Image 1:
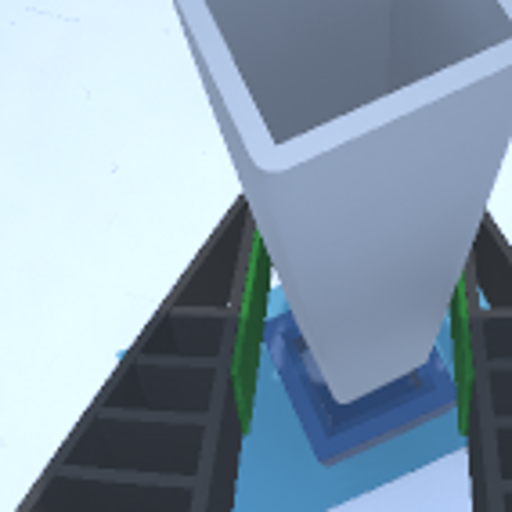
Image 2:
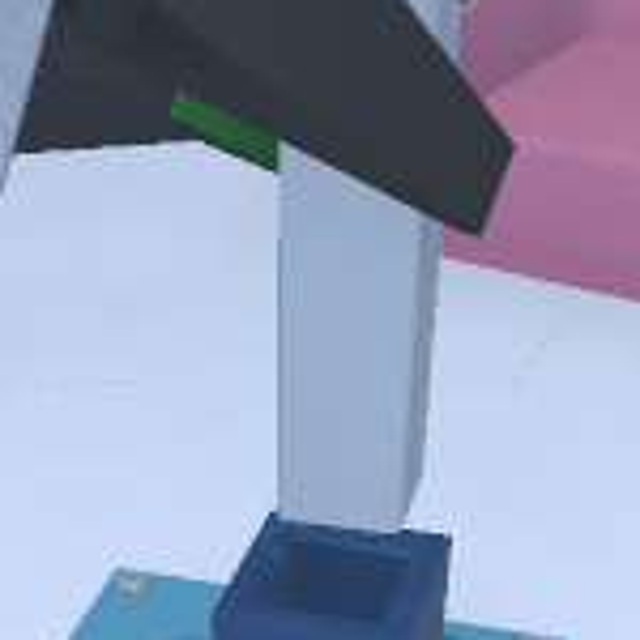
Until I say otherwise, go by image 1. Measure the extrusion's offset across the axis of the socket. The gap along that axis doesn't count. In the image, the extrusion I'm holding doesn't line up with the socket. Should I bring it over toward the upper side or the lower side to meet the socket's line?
lower

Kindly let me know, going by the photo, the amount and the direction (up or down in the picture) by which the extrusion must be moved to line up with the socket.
Down, 2.0 mm

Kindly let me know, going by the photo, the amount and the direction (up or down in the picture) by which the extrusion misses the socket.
Up, 2.0 mm

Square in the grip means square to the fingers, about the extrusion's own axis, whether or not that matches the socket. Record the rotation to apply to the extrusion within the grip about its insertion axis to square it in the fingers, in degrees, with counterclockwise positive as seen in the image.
-27.4°

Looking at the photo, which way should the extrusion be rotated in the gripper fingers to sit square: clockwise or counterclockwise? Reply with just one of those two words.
clockwise

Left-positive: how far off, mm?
-1.3 mm

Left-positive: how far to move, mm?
1.3 mm
